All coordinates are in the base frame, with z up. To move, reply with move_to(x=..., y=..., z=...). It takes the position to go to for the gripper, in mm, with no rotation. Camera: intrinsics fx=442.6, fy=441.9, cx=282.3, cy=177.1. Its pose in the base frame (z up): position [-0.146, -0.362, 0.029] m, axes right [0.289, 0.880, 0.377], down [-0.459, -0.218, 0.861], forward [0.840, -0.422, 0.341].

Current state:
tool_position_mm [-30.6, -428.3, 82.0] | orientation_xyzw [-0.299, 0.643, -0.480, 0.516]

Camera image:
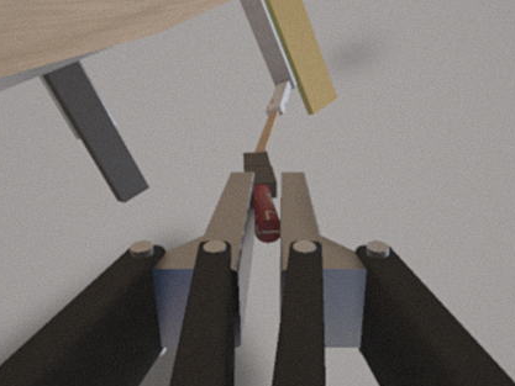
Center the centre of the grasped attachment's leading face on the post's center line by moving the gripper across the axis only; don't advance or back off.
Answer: move_to(x=-30.6, y=-428.4, z=83.5)
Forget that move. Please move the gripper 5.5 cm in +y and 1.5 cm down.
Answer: move_to(x=-30.6, y=-373.3, z=67.0)
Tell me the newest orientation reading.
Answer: [-0.299, 0.643, -0.480, 0.516]
